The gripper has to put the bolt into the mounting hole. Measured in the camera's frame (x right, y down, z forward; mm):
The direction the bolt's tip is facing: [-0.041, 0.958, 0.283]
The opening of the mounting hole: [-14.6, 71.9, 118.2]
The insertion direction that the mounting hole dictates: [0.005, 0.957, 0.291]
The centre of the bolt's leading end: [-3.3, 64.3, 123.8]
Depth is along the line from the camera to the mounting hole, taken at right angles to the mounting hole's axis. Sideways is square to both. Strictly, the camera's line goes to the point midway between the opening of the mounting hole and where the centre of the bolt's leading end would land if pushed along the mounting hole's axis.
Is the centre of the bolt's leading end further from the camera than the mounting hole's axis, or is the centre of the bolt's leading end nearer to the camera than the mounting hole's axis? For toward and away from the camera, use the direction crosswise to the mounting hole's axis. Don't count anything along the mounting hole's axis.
Further
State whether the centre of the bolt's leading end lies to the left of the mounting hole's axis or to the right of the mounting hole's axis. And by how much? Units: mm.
12.0 mm right
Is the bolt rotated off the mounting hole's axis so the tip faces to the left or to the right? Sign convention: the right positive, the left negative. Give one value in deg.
-3
